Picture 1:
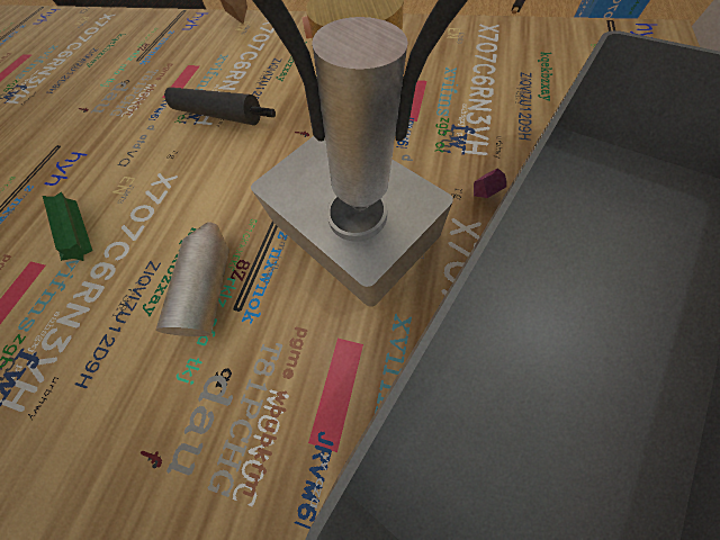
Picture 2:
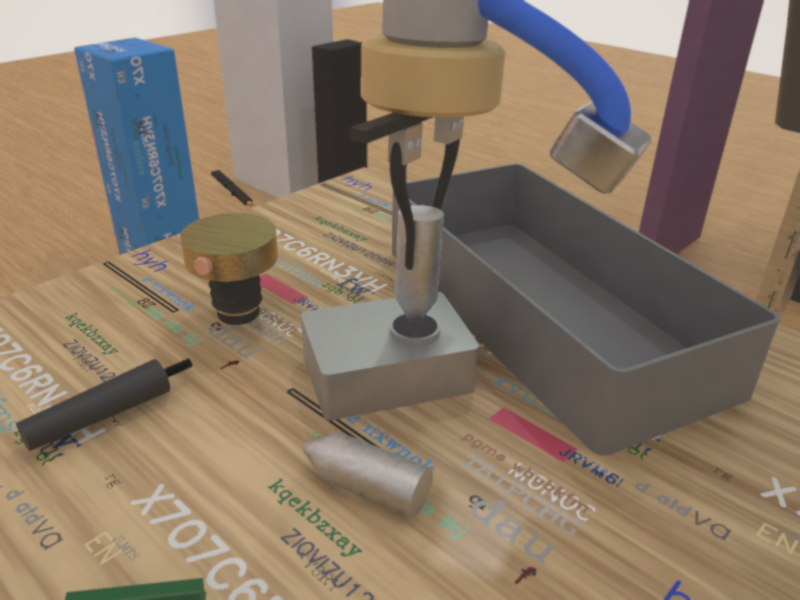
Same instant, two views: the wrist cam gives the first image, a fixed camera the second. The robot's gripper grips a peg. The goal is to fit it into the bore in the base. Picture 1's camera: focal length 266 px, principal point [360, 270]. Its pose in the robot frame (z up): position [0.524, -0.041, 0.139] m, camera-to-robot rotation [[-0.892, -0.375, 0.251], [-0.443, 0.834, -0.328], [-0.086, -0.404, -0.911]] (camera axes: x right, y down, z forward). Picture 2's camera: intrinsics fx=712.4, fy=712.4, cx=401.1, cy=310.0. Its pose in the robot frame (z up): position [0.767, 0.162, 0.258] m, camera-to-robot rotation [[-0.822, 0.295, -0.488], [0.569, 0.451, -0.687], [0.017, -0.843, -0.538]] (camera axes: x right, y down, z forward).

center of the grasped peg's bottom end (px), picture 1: [360, 204]
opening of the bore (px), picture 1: [356, 209]
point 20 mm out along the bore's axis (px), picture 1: [351, 179]
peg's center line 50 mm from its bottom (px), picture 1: [360, 95]
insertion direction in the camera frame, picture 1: [0.09, 0.40, 0.91]
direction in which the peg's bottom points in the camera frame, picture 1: [0.00, 0.42, 0.91]
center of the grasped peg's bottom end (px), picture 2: [414, 319]
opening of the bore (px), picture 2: [415, 325]
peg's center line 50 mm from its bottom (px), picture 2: [419, 236]
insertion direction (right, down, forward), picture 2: [-0.02, 0.84, 0.54]
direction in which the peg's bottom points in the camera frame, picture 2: [-0.04, 0.88, 0.46]
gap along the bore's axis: 2 mm
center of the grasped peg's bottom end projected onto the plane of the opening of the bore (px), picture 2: [414, 323]
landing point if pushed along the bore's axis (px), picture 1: [360, 207]

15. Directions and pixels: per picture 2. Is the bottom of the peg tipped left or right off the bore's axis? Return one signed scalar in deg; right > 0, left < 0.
-1

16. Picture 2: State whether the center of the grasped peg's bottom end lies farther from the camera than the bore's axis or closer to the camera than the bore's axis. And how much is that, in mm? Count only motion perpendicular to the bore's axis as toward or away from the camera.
farther, 2 mm

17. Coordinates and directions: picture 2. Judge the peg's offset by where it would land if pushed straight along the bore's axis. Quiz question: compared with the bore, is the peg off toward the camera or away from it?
Away from it

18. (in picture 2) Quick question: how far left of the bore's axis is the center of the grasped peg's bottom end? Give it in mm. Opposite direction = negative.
0

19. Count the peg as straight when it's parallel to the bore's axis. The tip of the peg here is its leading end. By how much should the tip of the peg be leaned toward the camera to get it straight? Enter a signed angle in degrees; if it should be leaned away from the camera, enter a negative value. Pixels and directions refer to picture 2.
-5°

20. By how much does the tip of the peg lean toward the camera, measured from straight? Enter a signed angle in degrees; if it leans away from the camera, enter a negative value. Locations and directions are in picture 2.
5°

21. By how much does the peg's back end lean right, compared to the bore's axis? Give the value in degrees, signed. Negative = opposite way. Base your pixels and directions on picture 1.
+5
